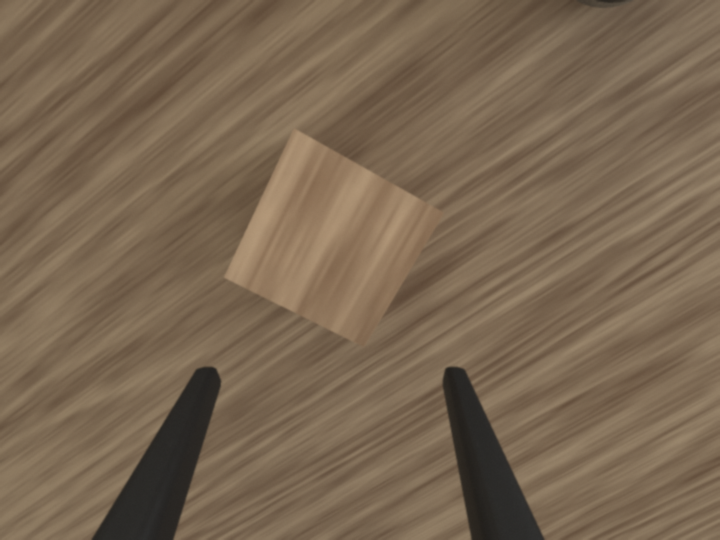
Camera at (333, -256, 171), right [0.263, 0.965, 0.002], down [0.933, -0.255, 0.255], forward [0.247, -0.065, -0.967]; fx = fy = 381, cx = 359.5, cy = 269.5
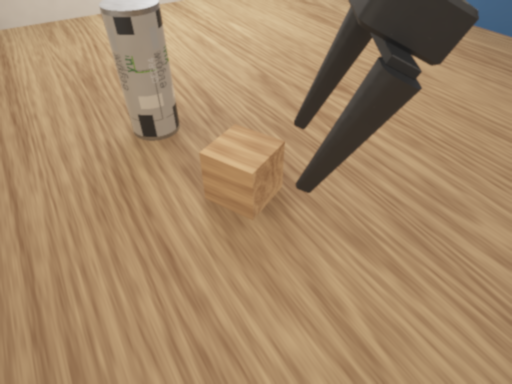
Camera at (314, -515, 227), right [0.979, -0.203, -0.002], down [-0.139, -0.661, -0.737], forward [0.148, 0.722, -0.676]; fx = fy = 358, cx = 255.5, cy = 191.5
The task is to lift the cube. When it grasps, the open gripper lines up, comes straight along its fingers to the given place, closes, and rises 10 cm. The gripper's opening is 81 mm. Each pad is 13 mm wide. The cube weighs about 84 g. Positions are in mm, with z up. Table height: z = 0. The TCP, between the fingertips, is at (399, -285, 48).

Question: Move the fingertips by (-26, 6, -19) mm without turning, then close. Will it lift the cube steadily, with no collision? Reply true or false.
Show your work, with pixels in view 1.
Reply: Open fingertips: (227, 288) and (434, 288)
Their height above the table: 28 mm
Way in: clear.
The fingers overlap it by 27 mm from their tips.
They meet a corner or a slope.
That's too steep for friction to hold.
Answer: false
